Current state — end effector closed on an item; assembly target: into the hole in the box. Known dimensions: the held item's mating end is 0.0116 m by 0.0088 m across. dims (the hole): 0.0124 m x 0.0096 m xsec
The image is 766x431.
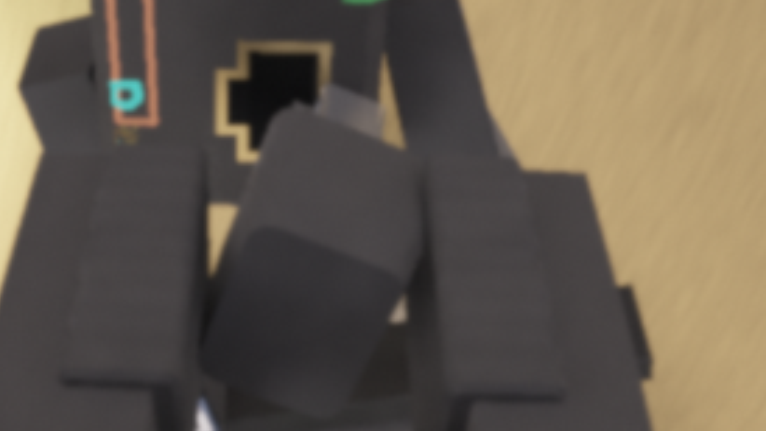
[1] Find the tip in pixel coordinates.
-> [335, 139]
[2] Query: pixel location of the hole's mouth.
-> [282, 103]
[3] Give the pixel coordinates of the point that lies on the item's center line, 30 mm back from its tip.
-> [302, 301]
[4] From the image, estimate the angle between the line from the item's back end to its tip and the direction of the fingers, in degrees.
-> 13°
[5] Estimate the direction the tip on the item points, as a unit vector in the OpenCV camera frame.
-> [0.17, -0.55, 0.82]
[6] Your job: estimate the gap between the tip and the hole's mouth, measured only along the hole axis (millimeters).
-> 2.4 mm
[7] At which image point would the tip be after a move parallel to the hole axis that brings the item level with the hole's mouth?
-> [335, 127]
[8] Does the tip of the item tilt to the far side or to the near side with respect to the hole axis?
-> Far side
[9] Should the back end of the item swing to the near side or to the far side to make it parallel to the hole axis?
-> Far side
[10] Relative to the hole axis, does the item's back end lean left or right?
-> Left
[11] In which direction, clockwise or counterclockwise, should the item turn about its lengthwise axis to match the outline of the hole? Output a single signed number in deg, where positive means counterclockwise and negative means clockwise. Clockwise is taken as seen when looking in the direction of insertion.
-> 18
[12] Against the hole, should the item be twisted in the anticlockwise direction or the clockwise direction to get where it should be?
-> anticlockwise
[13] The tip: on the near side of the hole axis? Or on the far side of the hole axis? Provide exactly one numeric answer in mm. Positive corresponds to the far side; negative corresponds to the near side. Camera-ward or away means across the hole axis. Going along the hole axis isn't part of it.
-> 3.2
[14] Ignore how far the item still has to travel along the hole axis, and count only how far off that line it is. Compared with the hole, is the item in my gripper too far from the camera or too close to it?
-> It's too far from the camera.
